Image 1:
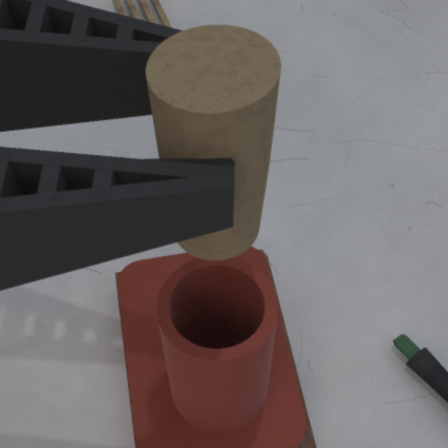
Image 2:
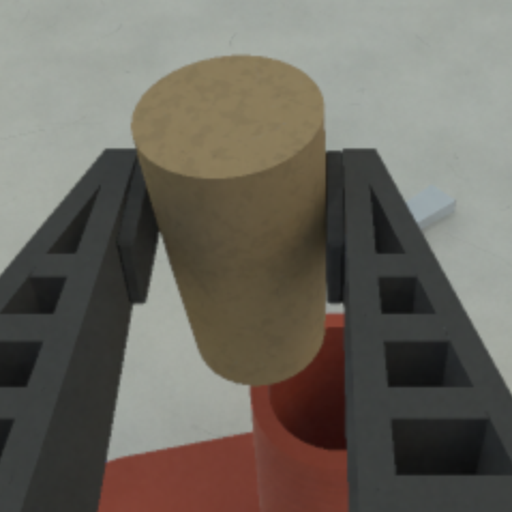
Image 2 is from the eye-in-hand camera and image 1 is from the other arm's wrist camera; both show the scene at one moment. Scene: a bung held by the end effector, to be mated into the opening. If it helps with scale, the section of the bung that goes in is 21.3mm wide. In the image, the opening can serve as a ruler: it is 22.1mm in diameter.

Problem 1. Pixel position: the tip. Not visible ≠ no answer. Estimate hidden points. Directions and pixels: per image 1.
[215, 225]

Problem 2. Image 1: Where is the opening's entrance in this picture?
[216, 305]

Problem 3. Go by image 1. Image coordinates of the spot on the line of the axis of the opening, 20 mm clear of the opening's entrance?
[215, 256]

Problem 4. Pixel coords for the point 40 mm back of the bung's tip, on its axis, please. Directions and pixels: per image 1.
[212, 72]

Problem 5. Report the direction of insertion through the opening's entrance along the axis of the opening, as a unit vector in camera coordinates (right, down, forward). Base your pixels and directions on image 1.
[0.09, 0.49, 0.87]

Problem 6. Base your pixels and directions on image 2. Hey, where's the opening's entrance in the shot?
[337, 384]

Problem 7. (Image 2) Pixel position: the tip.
[260, 328]

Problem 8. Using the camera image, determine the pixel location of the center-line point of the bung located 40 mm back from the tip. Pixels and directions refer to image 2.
[229, 119]

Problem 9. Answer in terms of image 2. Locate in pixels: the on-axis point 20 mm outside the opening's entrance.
[339, 305]

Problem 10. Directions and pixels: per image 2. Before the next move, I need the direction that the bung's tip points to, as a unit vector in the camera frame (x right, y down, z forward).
[0.05, 0.78, 0.62]

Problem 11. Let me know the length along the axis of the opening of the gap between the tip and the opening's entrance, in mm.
15.1 mm

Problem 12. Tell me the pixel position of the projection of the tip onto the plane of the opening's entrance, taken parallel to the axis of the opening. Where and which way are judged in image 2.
[264, 387]

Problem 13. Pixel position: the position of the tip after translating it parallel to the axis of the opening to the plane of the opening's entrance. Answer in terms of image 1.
[216, 263]

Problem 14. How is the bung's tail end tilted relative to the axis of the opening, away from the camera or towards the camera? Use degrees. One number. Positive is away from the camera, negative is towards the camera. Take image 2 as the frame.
0

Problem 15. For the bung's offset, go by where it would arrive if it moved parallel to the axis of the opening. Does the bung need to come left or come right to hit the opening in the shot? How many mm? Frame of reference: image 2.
Right, 11.5 mm

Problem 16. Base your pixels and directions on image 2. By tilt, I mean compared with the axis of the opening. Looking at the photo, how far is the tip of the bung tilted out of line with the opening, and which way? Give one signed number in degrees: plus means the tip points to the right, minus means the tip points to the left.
3°
